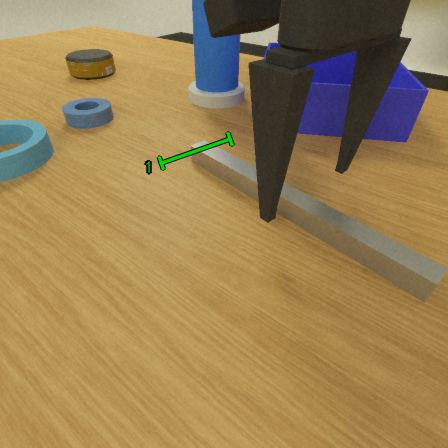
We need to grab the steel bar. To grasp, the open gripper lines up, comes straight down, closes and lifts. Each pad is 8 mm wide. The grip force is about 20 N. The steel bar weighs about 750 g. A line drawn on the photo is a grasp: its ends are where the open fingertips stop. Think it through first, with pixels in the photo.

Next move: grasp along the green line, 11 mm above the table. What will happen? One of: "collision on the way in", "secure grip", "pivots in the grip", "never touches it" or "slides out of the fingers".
Open fingertips: (161, 163) and (230, 139)
Way in: clear.
The fingers overlap it by 9 mm from their tips.
Width at the pads: 19 mm
Once gripped, the pads press on it head-on.
Weight: about 750 g
Center of mass: (286, 201), 126 mm horizontally from the middle of where it's gripped
That's more twist than the pads can resist.
Answer: pivots in the grip
